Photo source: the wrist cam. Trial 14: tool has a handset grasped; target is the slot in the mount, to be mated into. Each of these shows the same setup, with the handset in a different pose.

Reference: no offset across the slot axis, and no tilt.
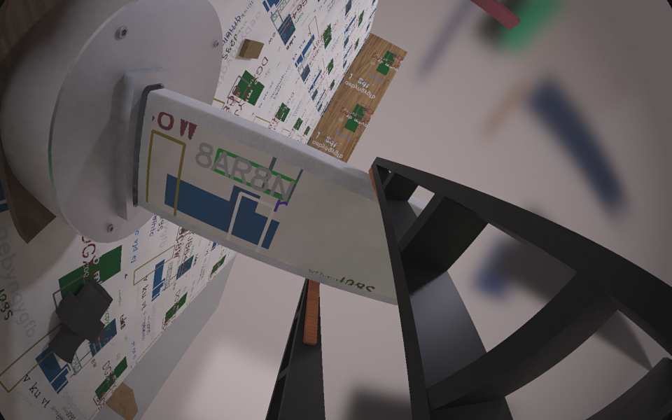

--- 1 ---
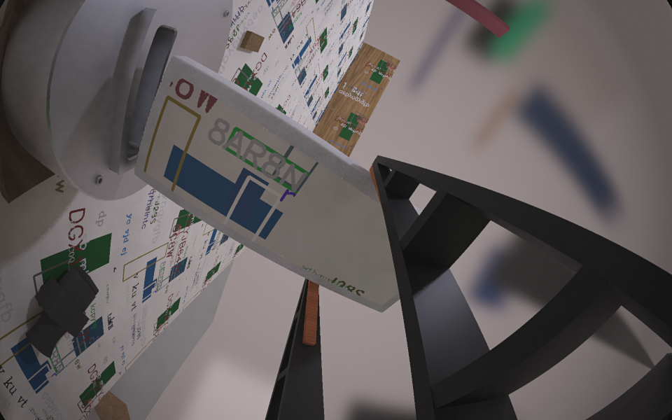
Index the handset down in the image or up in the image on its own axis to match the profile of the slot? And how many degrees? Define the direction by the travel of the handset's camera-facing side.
2 deg up
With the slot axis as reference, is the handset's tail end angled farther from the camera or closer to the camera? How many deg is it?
3 deg farther
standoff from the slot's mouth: 6.9 mm

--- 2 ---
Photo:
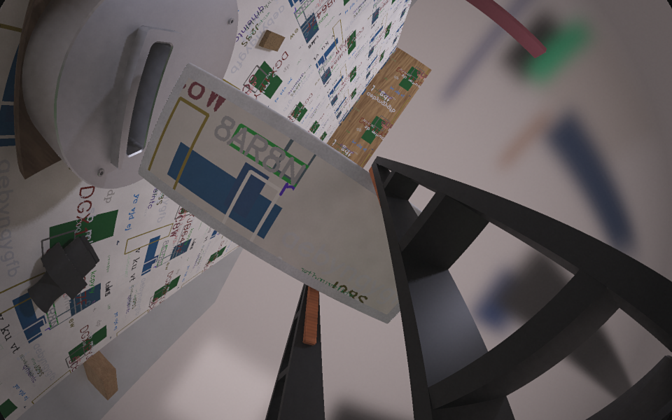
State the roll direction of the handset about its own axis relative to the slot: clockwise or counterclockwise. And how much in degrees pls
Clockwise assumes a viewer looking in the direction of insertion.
14 deg clockwise
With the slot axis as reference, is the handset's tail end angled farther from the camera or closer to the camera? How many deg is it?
1 deg farther
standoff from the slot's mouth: 14.6 mm

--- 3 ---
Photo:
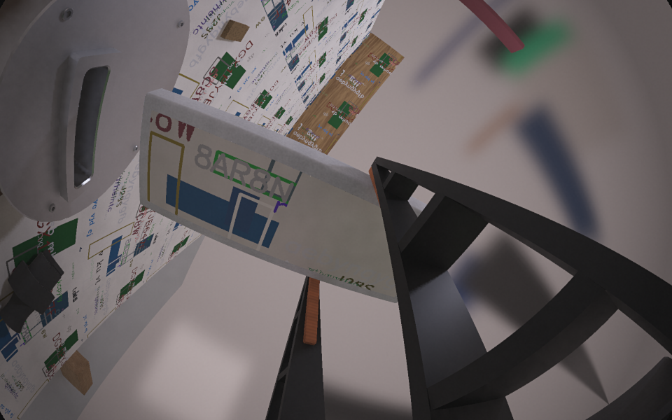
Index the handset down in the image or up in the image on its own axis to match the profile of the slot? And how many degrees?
3 deg up
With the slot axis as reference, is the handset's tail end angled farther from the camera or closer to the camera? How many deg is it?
7 deg closer
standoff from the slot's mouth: 26.3 mm

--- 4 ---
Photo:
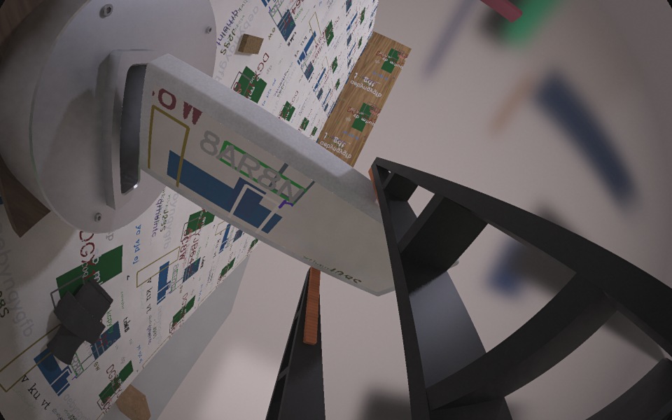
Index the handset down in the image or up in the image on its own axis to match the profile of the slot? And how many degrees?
19 deg up
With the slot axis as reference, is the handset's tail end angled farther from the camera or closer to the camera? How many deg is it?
10 deg farther
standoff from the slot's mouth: 8.7 mm

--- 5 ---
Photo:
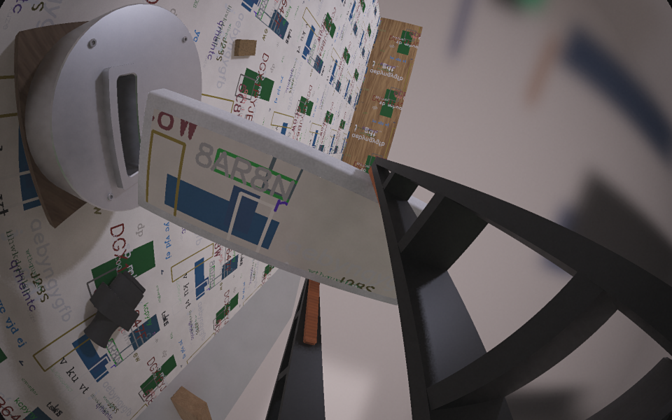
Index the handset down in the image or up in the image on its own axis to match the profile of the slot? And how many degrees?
3 deg down
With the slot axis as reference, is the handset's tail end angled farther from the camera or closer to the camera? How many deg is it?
13 deg farther
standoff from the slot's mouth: 31.5 mm
